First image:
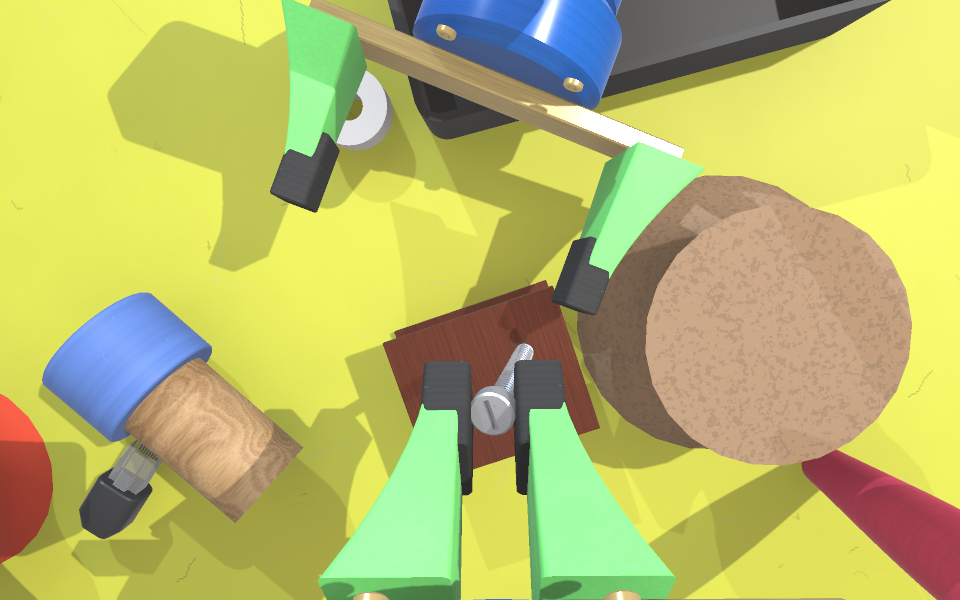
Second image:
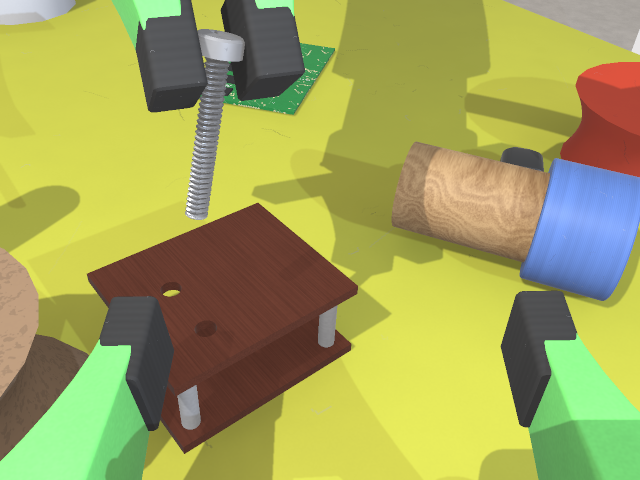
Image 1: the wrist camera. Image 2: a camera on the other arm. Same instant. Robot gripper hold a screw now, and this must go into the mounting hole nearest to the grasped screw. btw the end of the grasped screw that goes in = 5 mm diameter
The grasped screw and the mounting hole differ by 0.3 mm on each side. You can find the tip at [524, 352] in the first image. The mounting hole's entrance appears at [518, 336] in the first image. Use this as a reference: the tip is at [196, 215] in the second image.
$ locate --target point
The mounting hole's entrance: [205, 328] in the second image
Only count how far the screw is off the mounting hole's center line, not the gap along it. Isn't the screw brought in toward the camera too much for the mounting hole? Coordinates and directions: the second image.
Yes
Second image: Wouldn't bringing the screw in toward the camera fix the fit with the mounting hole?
No
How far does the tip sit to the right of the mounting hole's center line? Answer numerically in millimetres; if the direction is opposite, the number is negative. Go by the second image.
0
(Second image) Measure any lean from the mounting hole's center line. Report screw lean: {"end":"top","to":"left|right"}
{"end":"top","to":"right"}
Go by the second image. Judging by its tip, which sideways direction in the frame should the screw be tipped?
Right
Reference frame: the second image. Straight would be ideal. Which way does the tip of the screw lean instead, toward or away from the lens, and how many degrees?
Toward the lens, 10.9°
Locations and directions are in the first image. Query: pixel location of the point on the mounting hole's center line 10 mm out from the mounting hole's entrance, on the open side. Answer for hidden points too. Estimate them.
[519, 341]
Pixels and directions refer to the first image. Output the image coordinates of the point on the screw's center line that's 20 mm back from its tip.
[509, 381]
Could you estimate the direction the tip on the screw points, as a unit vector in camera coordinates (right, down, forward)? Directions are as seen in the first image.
[0.24, -0.25, 0.94]
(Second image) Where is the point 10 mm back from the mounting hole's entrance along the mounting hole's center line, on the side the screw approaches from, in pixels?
[203, 300]
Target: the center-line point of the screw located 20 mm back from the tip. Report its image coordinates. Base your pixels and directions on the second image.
[208, 126]
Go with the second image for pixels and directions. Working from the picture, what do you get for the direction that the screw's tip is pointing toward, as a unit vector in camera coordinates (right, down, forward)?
[-0.21, 0.88, 0.42]
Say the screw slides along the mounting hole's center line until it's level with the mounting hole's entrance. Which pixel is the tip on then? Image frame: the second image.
[207, 334]
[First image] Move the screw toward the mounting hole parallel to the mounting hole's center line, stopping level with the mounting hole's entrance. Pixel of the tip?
[518, 329]
